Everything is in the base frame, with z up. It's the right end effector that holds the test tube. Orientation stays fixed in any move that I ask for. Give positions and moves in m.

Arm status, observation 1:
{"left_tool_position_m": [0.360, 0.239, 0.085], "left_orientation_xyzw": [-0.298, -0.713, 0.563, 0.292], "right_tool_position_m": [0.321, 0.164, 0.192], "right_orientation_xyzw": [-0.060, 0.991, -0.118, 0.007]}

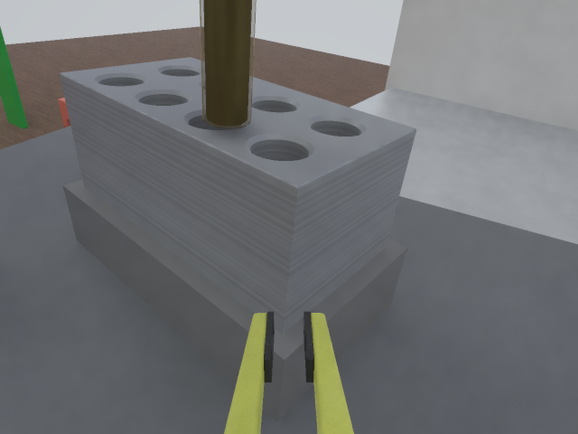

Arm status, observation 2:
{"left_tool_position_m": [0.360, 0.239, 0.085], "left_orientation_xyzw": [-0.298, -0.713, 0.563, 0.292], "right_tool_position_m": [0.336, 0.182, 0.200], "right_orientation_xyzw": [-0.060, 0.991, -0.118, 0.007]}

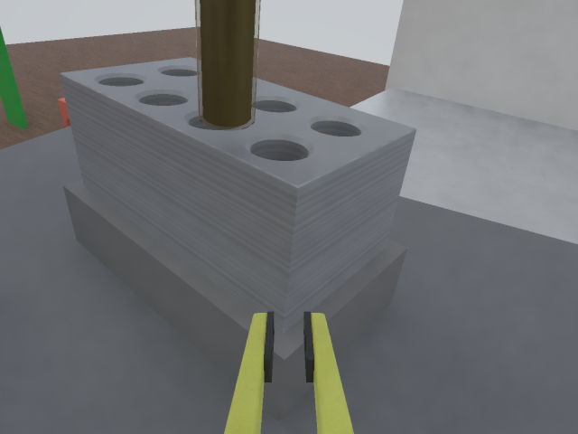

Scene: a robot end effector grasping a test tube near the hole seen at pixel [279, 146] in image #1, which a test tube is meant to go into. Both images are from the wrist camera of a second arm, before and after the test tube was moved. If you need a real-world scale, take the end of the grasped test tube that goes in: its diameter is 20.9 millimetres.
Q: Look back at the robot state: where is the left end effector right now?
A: [0.360, 0.239, 0.085]
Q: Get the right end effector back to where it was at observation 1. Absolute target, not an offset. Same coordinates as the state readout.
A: [0.321, 0.164, 0.192]
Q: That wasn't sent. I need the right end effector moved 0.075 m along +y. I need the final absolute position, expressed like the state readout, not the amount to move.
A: [0.336, 0.257, 0.200]
